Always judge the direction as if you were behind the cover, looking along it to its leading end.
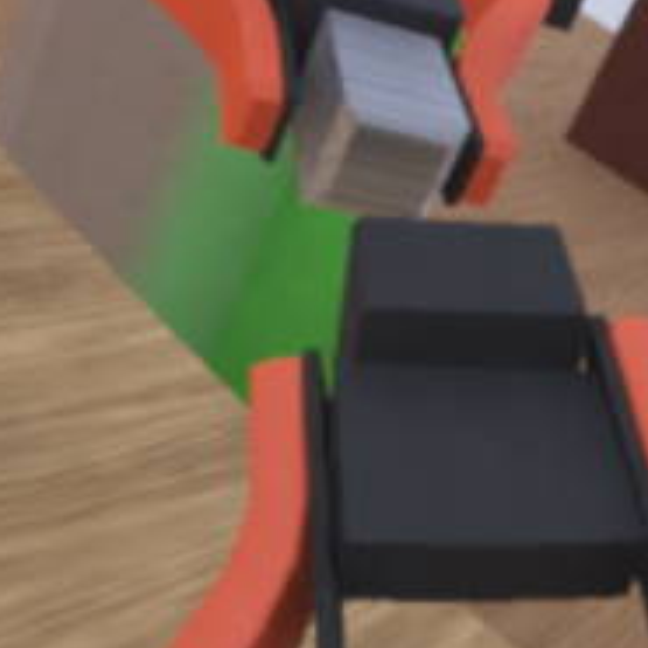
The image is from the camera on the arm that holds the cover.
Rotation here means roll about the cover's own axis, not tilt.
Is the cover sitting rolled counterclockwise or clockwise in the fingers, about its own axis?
Clockwise
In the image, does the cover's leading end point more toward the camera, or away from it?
Away
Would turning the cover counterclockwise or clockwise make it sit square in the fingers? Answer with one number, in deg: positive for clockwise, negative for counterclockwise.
-12
